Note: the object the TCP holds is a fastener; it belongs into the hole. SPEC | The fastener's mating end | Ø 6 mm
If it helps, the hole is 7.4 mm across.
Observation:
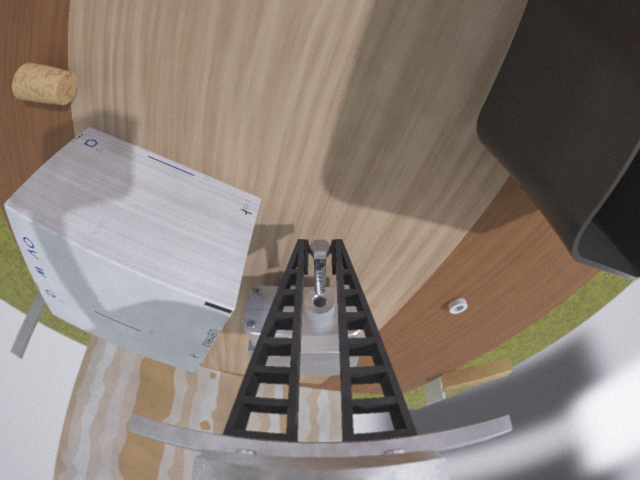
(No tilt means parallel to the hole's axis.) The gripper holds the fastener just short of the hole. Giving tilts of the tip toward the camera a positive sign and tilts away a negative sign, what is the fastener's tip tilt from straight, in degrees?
+3°

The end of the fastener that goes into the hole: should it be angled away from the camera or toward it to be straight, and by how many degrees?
Away from the camera, 3°

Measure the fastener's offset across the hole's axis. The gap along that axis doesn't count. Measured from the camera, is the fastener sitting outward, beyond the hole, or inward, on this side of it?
Outward

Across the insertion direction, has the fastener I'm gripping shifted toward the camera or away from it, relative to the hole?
It has shifted away from the camera.
